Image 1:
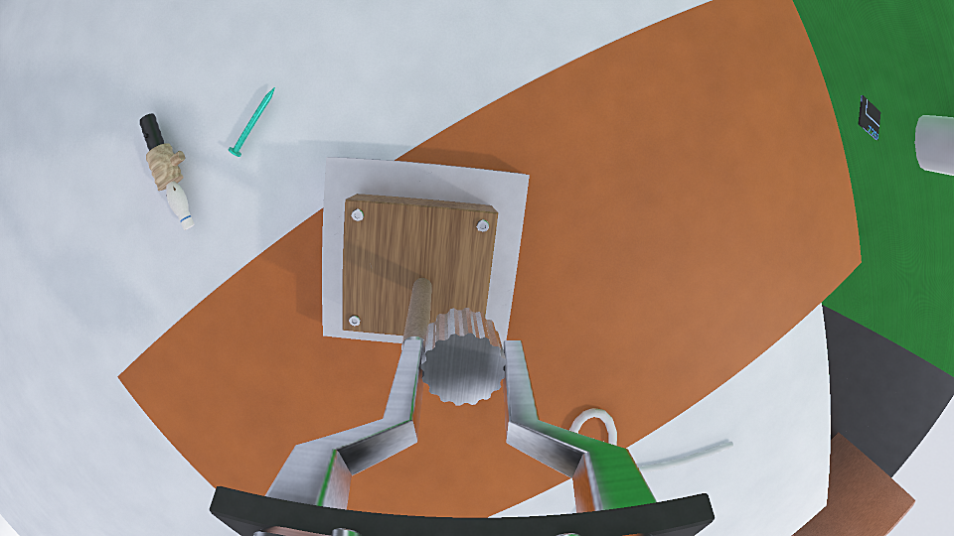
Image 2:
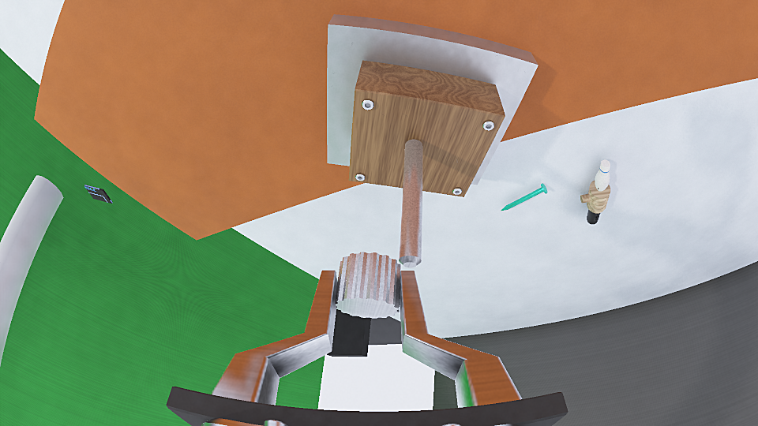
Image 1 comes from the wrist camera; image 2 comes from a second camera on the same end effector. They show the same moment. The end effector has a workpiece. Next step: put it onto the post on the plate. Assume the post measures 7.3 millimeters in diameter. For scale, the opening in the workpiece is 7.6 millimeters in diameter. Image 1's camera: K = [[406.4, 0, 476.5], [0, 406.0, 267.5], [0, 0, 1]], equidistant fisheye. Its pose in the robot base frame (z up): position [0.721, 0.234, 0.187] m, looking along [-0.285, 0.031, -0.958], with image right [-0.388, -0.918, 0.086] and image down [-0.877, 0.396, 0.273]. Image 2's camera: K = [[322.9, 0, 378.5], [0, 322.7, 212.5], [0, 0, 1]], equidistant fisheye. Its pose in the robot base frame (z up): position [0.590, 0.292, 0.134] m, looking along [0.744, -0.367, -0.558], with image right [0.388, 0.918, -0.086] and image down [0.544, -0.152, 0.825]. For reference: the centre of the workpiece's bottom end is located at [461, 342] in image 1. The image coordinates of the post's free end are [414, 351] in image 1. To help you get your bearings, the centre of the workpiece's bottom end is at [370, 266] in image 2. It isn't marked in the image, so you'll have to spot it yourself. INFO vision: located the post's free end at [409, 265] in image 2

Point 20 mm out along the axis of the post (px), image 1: [409, 392]
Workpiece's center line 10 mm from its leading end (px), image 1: [463, 361]
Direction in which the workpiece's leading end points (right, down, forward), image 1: [-0.07, -0.29, 0.95]
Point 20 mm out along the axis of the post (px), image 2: [406, 326]
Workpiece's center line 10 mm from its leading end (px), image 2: [368, 295]
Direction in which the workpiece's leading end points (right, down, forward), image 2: [0.07, -0.82, 0.57]
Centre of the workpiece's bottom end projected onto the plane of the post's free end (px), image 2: [370, 265]
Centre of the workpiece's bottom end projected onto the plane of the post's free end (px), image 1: [461, 341]
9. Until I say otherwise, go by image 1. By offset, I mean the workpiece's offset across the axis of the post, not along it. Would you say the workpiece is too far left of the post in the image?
No
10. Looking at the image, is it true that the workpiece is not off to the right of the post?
No
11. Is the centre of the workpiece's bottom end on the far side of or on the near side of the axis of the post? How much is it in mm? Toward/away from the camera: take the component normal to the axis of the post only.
3 mm to the near side
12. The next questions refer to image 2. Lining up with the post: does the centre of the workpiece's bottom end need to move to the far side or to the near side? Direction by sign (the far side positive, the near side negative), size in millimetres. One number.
-2
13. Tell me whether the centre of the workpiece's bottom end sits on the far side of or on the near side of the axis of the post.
Far side
